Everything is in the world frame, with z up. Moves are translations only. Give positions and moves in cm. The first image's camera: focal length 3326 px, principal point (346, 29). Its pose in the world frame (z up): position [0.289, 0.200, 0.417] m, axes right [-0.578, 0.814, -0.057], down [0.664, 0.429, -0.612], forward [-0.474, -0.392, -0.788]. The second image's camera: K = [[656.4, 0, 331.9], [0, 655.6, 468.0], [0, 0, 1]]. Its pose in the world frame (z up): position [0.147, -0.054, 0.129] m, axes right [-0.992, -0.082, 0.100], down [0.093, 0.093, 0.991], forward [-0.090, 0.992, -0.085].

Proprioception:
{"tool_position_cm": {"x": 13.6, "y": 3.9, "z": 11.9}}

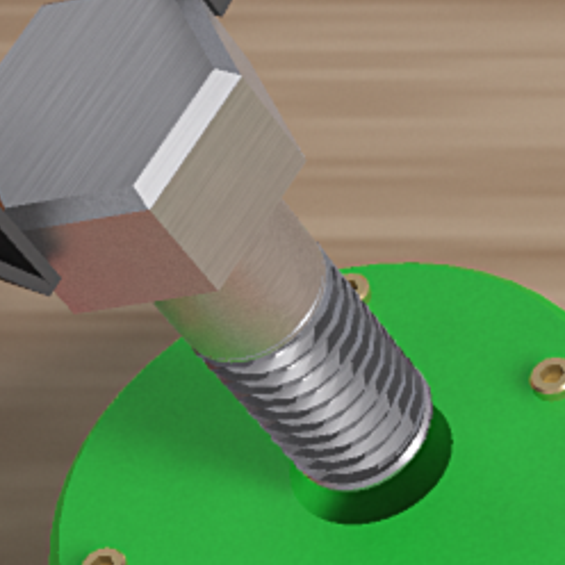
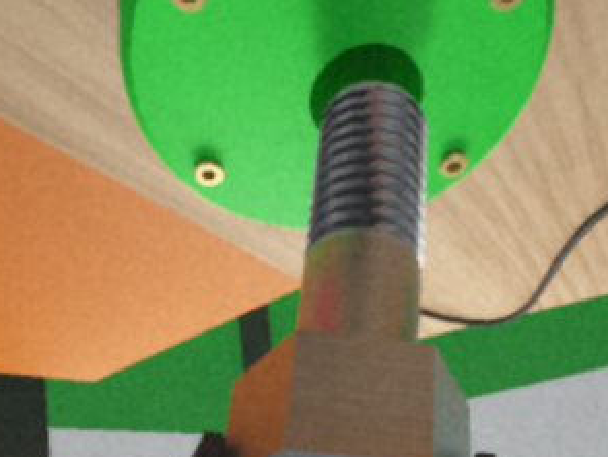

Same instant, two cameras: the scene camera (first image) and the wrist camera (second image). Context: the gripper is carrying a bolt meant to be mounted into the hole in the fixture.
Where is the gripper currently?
{"x": 13.6, "y": 3.9, "z": 11.9}
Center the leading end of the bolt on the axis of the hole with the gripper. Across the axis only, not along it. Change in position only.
{"x": 0.0, "y": -0.1, "z": 0.0}
